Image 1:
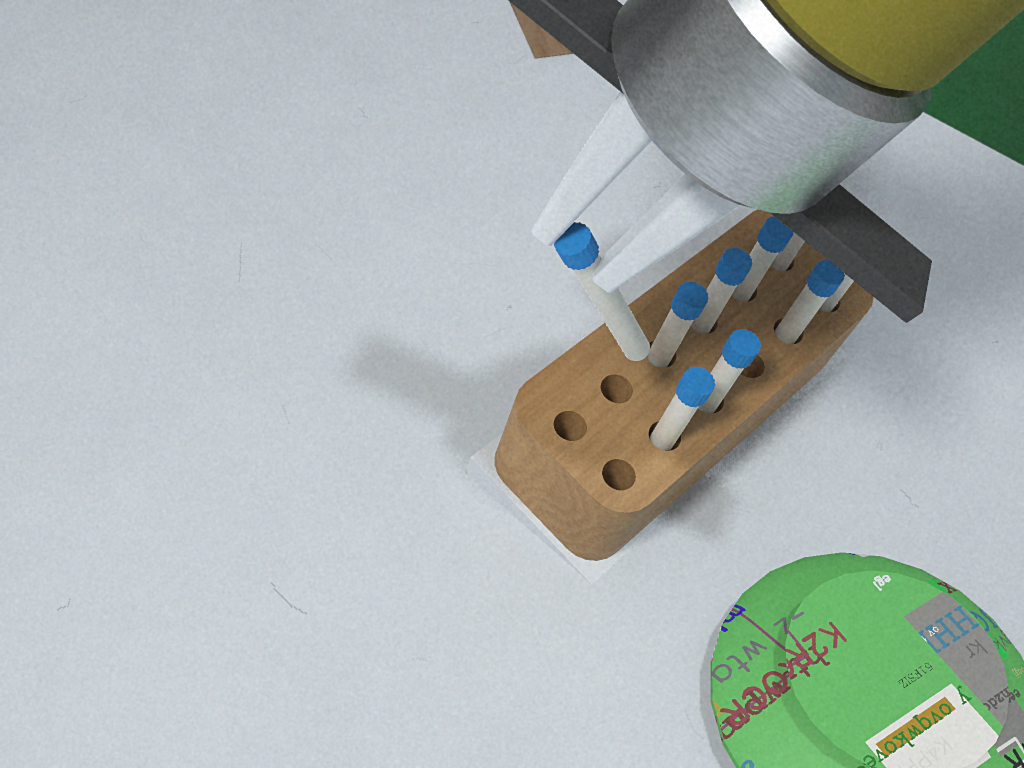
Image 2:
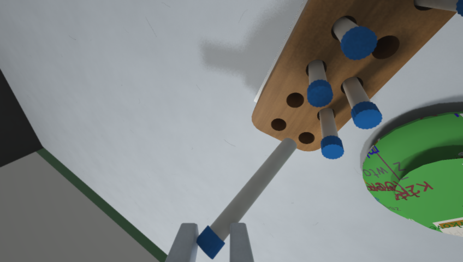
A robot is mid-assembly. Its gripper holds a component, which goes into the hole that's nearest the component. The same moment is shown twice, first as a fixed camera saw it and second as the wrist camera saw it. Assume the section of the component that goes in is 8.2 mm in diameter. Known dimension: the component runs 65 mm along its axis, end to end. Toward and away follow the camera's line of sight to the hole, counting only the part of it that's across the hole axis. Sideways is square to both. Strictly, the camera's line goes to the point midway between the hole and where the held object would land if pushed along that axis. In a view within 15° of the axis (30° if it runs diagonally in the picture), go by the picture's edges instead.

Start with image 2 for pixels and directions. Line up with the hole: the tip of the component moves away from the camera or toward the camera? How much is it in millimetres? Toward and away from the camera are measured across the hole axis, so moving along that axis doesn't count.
7.4 mm toward
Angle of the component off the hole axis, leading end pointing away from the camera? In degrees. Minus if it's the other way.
-15
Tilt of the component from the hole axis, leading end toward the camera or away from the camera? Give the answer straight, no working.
toward
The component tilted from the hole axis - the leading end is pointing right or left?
right
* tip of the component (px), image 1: (637, 350)
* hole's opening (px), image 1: (616, 388)
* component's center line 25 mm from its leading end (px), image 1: (615, 311)
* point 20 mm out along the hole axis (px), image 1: (632, 358)
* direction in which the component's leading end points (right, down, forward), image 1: [0.35, 0.42, 0.84]
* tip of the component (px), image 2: (290, 142)
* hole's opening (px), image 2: (295, 100)
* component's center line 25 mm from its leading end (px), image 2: (262, 177)
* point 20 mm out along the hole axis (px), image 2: (293, 116)
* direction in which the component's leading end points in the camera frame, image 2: [0.66, -0.65, 0.37]
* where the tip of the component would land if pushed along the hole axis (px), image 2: (293, 110)
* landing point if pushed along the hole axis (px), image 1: (609, 405)
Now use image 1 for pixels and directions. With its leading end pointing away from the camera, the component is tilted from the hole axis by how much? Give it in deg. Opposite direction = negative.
18
